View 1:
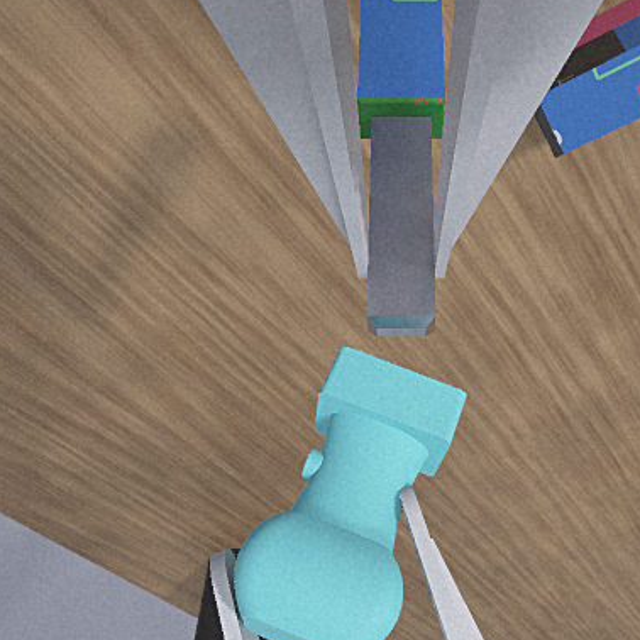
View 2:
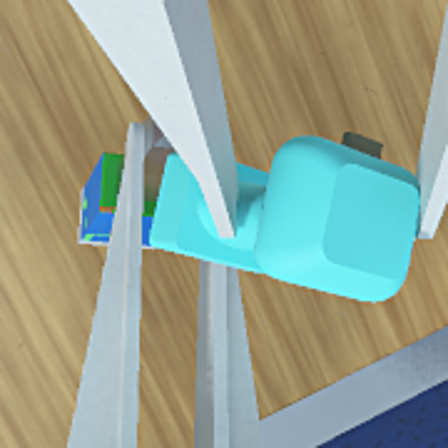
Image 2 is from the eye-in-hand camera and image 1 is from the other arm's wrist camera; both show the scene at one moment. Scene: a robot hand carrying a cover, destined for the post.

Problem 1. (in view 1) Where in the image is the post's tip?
(401, 332)

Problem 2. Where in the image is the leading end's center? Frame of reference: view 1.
(397, 388)

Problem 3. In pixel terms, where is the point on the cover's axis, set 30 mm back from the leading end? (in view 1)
(325, 570)

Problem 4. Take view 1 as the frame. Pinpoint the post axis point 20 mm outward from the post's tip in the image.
(401, 432)

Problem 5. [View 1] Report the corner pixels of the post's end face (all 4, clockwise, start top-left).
(376, 328), (425, 328), (425, 336), (377, 336)

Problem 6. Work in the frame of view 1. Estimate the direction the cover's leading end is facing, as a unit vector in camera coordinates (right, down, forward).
[0.33, -0.76, 0.56]

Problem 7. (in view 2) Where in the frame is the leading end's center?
(213, 213)

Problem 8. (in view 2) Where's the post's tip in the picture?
(192, 126)

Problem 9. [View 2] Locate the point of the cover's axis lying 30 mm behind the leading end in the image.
(327, 220)

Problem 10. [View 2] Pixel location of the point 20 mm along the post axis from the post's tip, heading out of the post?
(217, 95)

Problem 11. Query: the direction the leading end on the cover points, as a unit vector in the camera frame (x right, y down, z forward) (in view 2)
[-0.60, -0.07, 0.79]

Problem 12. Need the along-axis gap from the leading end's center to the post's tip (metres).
0.0182 m

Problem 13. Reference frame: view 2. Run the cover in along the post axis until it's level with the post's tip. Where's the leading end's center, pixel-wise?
(190, 231)

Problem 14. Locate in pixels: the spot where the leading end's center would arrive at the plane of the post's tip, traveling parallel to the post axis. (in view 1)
(397, 287)

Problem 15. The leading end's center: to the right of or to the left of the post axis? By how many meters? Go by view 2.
Left, 0.0001 m

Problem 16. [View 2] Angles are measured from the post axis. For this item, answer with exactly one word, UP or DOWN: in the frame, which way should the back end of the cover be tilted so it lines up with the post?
UP

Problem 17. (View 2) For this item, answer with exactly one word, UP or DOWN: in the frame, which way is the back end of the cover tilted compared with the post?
DOWN

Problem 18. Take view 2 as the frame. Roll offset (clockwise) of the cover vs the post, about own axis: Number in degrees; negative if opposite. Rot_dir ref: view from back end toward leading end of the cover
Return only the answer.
7

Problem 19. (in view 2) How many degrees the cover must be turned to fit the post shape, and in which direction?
7° counterclockwise

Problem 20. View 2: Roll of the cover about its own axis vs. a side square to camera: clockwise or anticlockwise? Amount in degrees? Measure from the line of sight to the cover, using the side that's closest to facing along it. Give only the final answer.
Clockwise, 11 deg

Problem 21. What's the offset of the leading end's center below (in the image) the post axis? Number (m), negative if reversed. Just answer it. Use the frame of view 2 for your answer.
0.0190

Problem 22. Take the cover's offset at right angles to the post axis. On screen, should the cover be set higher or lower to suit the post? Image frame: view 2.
higher

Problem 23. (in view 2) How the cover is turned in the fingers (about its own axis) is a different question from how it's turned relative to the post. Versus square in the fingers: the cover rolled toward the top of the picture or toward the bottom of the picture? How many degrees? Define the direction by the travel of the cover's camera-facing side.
Up, 15 deg

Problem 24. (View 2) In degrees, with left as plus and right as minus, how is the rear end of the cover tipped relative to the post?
-19°

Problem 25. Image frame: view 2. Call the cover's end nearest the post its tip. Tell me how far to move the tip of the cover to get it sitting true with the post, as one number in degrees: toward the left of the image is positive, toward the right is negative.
-19°

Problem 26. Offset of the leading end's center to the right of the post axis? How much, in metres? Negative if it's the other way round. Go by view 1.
-0.0006

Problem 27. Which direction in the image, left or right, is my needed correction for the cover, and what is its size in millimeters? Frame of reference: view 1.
Right, 0.6 mm

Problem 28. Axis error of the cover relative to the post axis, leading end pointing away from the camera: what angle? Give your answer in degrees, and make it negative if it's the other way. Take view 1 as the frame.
10

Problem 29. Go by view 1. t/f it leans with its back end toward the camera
true
